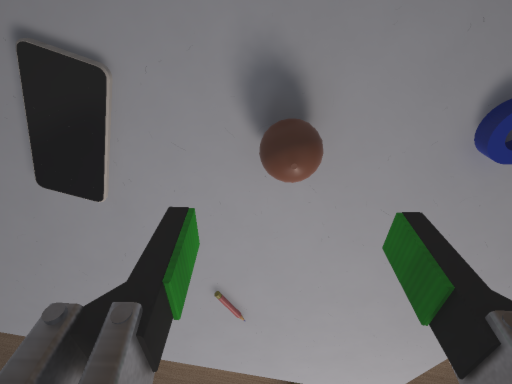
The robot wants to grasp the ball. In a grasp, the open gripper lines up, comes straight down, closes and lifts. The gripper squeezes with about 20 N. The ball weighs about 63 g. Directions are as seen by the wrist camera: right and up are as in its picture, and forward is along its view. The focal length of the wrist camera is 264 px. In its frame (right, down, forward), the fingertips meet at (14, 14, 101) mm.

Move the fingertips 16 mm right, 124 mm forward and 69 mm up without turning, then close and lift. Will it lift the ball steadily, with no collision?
No

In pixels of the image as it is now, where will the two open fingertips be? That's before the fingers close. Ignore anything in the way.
(248, 126) and (334, 128)

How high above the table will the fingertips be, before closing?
36 mm

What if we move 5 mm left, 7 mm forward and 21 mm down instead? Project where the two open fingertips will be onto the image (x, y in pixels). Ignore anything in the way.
(190, 275) and (368, 279)

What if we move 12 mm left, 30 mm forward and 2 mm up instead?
(187, 214) and (333, 217)

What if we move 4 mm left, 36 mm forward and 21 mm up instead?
(206, 177) and (347, 180)

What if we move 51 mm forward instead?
(217, 214) and (344, 217)

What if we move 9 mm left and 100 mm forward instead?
(215, 209) and (311, 211)

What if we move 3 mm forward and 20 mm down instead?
(199, 276) and (384, 280)

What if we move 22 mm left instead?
(141, 226) and (331, 230)
